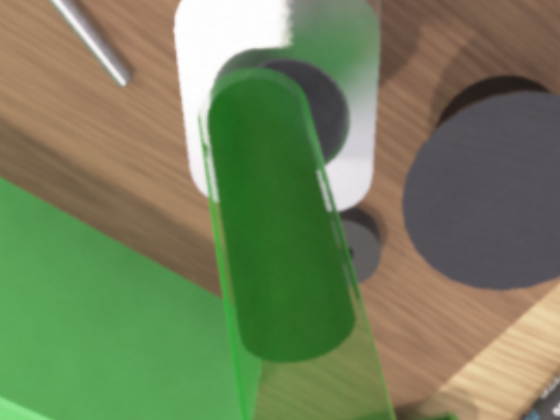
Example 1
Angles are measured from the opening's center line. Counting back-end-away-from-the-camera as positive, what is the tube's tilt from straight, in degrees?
9 degrees

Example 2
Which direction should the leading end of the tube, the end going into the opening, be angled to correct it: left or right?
right

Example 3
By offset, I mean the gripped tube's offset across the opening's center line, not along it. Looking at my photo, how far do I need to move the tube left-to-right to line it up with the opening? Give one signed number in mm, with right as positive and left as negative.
+8 mm
